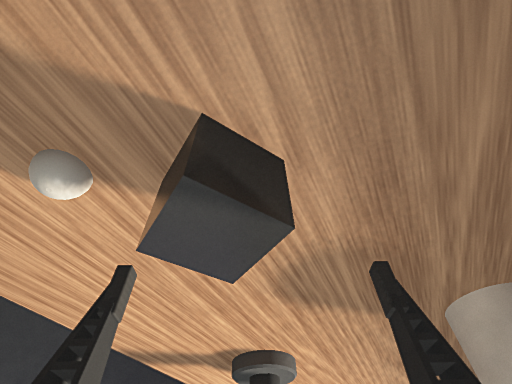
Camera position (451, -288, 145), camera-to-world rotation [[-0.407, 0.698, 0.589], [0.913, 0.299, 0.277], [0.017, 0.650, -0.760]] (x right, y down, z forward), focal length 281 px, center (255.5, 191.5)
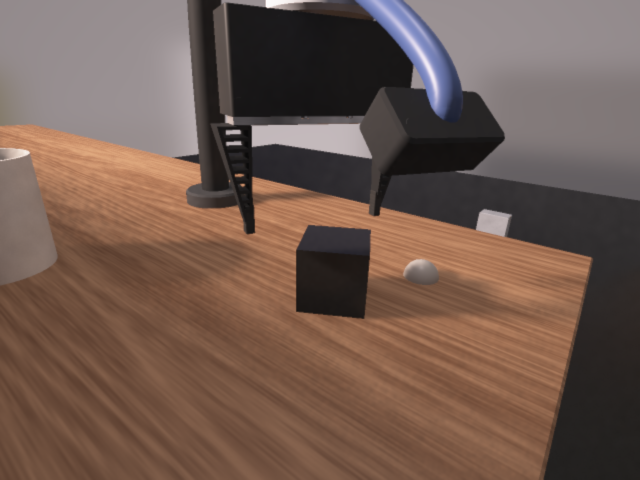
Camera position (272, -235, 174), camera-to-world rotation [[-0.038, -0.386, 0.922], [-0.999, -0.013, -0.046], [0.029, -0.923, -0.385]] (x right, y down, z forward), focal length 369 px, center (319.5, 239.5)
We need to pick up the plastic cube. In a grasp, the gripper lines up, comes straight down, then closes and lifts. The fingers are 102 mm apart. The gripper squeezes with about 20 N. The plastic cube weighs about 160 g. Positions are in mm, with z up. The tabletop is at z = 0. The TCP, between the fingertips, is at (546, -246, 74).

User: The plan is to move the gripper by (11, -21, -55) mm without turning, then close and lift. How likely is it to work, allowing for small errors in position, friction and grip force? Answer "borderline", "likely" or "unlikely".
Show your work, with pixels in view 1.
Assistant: Open fingertips: (123, 190) and (298, 188)
Their height above the table: 19 mm
Way in: clear.
The fingers overlap it by 38 mm from their tips.
Width at the pads: 71 mm
Once gripped, the pads press on it about 25° from head-on.
Weight: about 160 g
Center of mass: (217, 200), 1 mm horizontally from the middle of where it's gripped
The pads can hold that.
Answer: likely

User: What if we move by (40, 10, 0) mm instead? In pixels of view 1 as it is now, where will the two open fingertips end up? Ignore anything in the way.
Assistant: (143, 314) and (337, 311)

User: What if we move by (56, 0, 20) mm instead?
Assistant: (105, 365) and (310, 361)

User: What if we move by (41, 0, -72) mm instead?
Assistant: (157, 214) and (300, 212)

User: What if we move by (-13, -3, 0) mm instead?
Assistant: (133, 250) and (386, 247)
